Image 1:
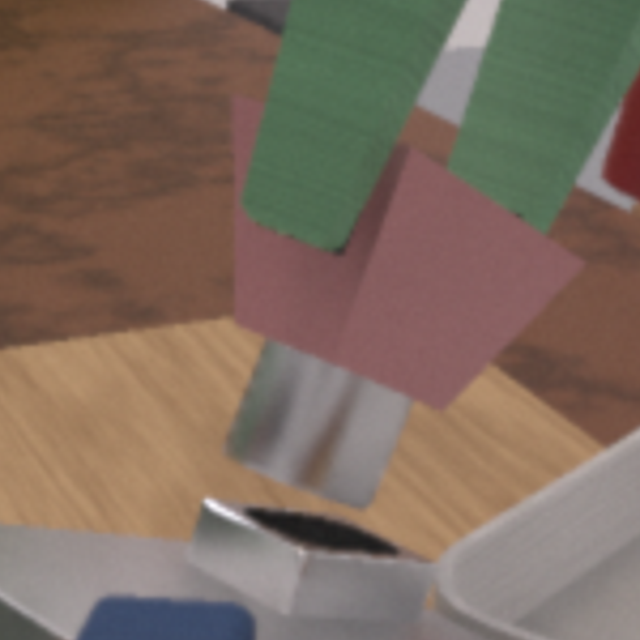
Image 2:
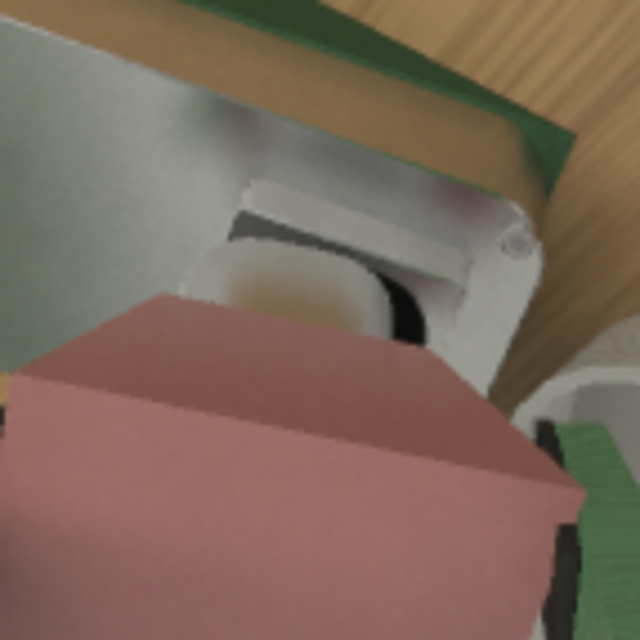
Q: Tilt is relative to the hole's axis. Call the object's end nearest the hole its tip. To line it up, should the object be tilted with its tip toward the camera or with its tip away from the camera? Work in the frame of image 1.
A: Tilt it 6° with its tip away from the camera.
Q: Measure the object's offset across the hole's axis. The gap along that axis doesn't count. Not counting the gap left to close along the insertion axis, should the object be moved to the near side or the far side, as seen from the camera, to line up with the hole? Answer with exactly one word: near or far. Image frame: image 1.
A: far
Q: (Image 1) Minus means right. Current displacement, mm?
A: 7.0 mm
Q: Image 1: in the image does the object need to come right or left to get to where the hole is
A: right
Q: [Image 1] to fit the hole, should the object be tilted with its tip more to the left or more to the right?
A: right
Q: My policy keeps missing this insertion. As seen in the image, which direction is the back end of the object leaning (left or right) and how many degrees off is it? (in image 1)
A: Right, 5 degrees
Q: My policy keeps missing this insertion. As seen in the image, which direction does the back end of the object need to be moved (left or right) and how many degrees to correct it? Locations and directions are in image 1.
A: Left, 5 degrees
